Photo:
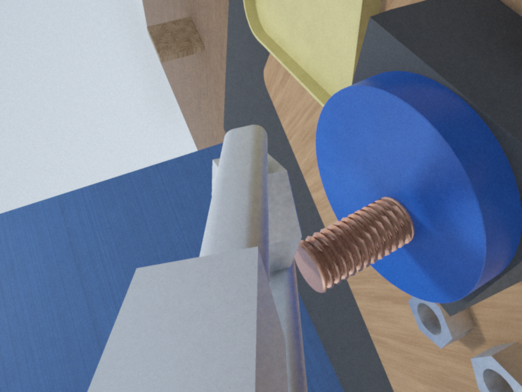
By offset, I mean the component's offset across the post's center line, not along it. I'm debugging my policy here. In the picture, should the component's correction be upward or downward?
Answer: Downward

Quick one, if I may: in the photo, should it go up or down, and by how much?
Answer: Down, 22.0 mm

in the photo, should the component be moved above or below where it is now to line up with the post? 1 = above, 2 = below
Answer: 2

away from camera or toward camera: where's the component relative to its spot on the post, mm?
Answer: toward camera, 18.7 mm

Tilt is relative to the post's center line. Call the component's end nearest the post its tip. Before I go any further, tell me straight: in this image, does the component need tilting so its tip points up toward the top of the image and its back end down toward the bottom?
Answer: Yes

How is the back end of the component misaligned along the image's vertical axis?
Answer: Tilted up
